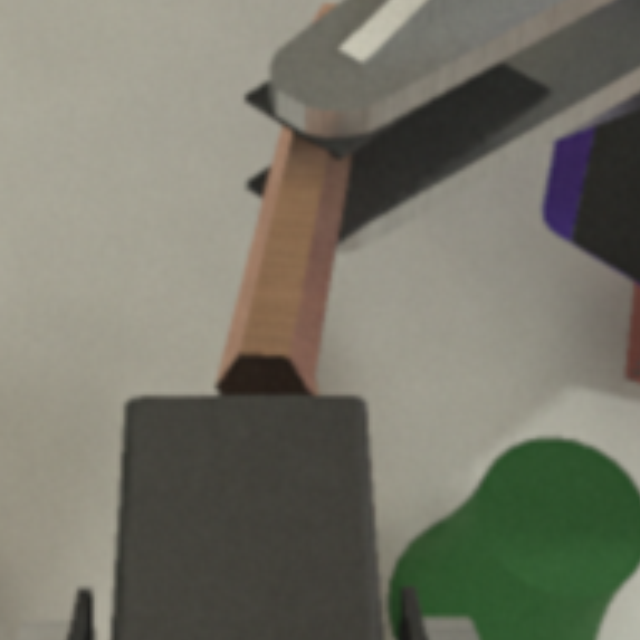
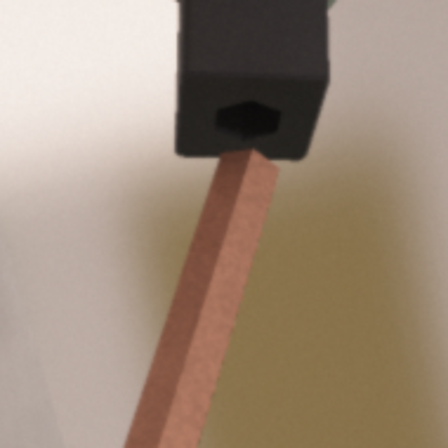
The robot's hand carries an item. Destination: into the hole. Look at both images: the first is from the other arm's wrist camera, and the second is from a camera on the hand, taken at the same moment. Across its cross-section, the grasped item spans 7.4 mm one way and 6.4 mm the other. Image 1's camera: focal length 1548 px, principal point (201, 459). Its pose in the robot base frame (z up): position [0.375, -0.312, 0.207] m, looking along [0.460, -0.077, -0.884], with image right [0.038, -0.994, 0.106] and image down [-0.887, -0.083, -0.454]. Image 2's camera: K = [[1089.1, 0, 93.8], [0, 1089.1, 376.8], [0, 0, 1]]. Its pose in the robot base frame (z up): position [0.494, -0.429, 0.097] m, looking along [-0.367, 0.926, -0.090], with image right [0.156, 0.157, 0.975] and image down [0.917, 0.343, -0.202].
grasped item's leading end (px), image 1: (263, 390)
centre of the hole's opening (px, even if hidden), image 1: (245, 463)
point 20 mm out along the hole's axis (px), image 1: (244, 270)
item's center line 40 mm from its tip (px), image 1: (311, 162)
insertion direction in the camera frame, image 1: [-0.01, 0.77, -0.63]
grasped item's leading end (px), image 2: (248, 171)
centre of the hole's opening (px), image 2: (247, 121)
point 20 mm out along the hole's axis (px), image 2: (246, 285)
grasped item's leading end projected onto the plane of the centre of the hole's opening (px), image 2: (248, 114)
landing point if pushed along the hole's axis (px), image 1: (264, 464)
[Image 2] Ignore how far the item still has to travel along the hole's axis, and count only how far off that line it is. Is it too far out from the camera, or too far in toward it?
Too far in toward the camera, 1.3 mm.
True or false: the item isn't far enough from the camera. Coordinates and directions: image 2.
True
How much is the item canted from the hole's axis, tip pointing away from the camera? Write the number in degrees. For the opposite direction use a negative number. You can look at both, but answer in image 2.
+9
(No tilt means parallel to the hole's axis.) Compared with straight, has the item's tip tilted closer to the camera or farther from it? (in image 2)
Farther from the camera.
